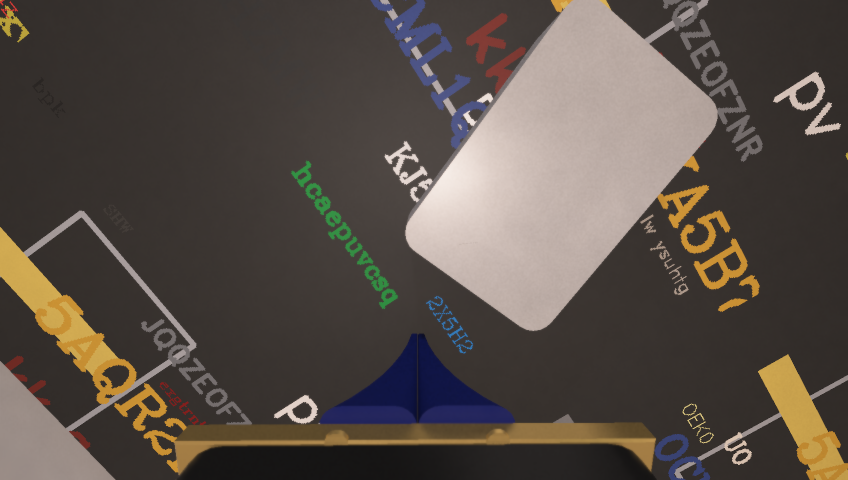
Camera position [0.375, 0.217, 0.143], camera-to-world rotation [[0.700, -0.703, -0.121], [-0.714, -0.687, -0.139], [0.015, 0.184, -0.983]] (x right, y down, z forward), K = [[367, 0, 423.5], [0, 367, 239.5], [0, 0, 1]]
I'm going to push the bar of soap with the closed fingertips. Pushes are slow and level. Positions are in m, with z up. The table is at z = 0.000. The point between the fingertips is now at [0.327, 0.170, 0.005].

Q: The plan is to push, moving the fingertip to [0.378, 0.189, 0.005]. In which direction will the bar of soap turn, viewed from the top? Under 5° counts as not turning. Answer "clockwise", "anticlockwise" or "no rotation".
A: clockwise

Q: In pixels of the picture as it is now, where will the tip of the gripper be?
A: [477, 218]

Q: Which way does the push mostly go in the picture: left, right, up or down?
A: up

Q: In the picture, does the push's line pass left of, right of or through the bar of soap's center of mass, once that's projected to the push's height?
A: Left of it
